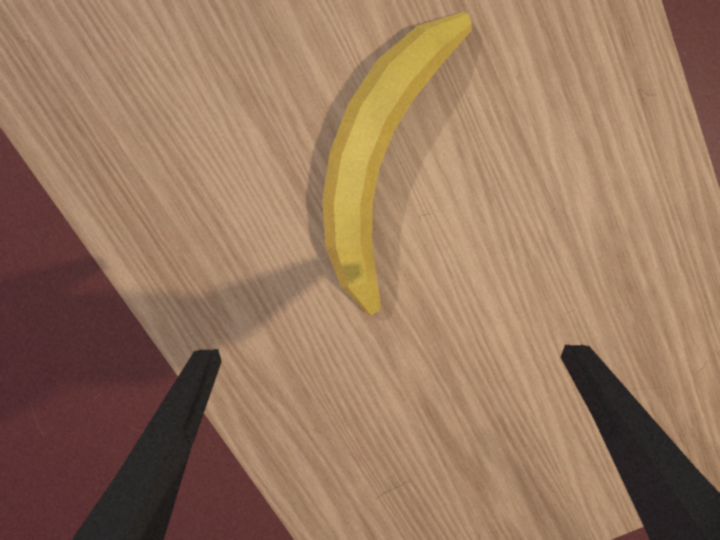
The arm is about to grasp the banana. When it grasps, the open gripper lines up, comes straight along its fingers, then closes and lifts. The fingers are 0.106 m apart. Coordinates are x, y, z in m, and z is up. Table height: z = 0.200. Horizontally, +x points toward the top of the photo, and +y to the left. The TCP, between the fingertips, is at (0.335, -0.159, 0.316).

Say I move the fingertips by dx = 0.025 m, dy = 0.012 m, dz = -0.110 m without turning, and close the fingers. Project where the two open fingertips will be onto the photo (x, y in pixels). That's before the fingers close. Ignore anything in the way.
(258, 223) and (451, 221)

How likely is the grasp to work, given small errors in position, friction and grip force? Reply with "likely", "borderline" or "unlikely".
likely
